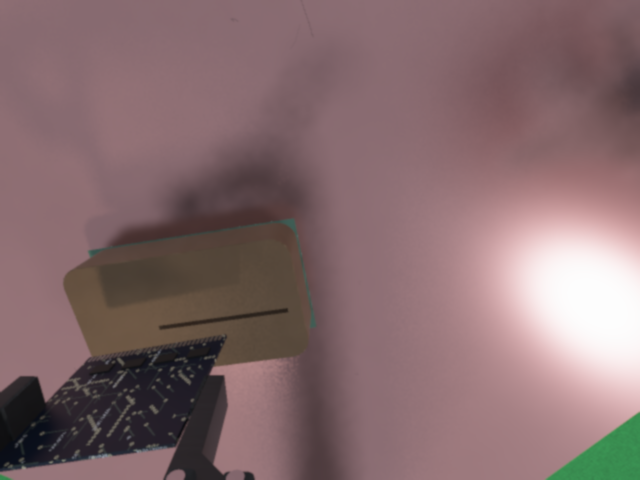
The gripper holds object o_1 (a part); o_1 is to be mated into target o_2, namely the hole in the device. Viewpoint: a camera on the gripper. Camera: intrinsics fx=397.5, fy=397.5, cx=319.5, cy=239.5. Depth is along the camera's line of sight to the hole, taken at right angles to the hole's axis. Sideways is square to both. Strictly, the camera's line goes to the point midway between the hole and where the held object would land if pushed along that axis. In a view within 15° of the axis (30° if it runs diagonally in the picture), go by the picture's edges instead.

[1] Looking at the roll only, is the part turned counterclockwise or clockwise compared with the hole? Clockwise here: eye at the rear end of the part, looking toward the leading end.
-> counterclockwise
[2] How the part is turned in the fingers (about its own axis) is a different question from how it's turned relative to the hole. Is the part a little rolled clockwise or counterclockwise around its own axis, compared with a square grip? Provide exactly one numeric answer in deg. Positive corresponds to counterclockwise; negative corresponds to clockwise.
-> 11
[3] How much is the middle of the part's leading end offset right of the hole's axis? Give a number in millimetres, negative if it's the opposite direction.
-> -18.7
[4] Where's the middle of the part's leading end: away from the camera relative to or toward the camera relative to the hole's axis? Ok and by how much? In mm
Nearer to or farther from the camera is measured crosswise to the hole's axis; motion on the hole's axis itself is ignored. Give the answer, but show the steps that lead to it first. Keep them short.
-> Leading end at [157, 347], hole at [222, 319]
Gap along the axis ≈ 20.6 mm
Pushed straight in, it lands at [174, 322]
Its miss has a component of 26.2 px away from the camera
Scale that way ≈ 1.77 px/mm
Offset = 26.2 / 1.77 = 14.8 mm
Answer: 14.8 mm away
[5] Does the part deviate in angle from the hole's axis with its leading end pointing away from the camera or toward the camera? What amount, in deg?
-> 1° toward
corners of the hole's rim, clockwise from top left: [159, 325], [286, 308], [287, 312], [160, 329]
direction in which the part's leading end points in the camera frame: [0.04, -0.32, 0.95]
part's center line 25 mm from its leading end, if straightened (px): [129, 385]
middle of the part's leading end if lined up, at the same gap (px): [210, 343]
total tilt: 1°
